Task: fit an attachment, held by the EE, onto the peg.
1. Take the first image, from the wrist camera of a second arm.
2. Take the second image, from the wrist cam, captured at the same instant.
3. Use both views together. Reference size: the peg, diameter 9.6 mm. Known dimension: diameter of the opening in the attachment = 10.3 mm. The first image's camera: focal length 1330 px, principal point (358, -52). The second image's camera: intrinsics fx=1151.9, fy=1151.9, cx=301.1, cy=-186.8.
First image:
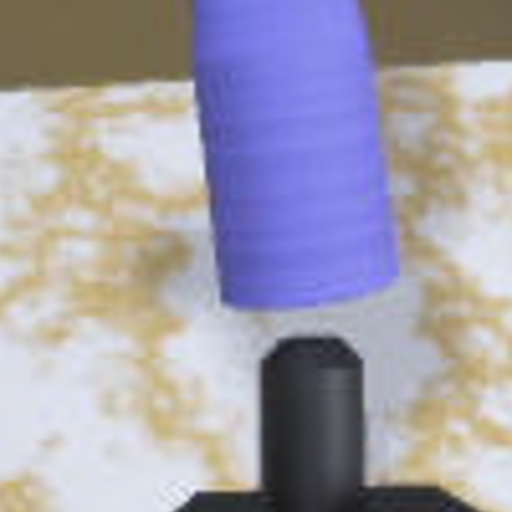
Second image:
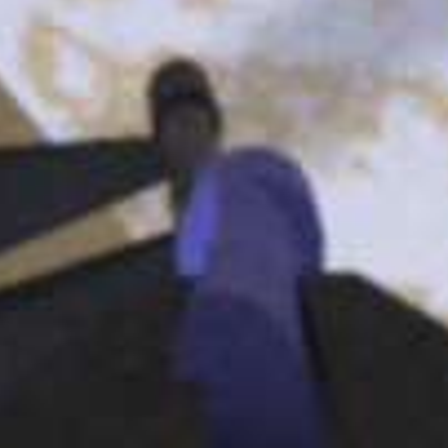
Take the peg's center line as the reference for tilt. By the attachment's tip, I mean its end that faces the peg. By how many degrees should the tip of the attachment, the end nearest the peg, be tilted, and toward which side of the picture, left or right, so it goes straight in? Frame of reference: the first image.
7° to the left
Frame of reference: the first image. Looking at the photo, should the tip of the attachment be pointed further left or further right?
It should be pointed further left.
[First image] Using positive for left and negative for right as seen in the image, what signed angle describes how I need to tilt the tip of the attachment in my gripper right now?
7°
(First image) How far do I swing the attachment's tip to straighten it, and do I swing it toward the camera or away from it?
4°, toward the camera
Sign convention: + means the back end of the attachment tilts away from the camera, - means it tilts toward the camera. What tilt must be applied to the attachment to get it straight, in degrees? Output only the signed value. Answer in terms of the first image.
+4
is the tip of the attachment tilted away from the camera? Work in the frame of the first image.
yes
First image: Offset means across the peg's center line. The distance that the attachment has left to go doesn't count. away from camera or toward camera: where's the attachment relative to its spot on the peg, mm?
away from camera, 6.3 mm
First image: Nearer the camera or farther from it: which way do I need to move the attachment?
Nearer the camera.
